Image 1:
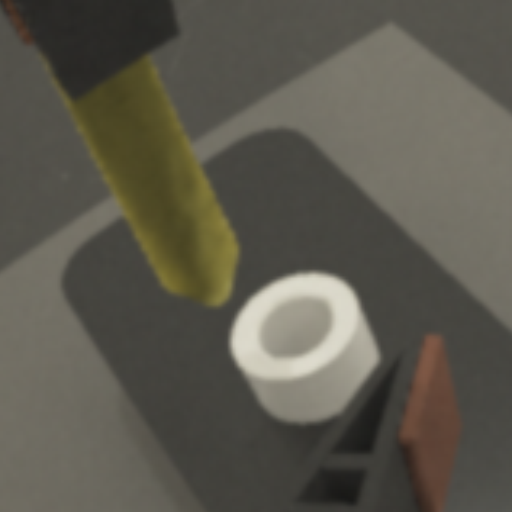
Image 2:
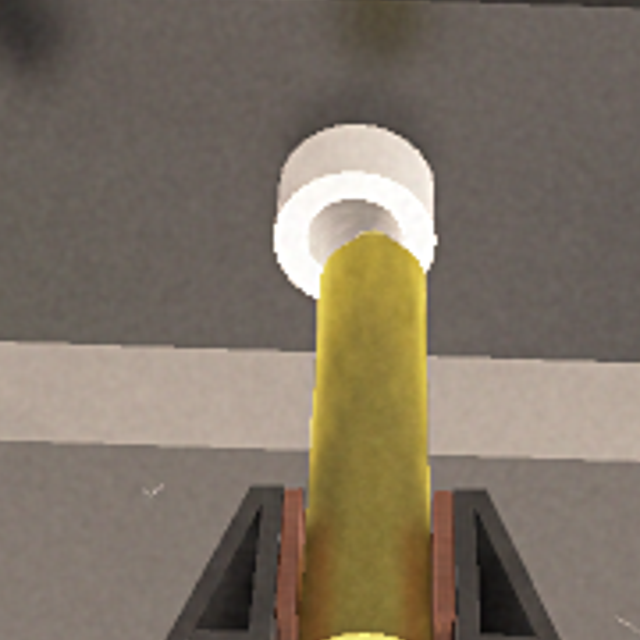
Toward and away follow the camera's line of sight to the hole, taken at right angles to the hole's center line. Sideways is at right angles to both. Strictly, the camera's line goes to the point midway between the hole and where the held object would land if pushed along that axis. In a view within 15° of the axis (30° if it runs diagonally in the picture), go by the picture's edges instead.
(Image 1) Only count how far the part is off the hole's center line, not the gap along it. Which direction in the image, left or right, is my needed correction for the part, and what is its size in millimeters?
Right, 7.6 mm
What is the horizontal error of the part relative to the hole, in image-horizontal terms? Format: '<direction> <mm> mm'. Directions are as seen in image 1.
left 7.6 mm
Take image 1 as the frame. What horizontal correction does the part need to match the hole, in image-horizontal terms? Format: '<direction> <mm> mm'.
right 7.6 mm
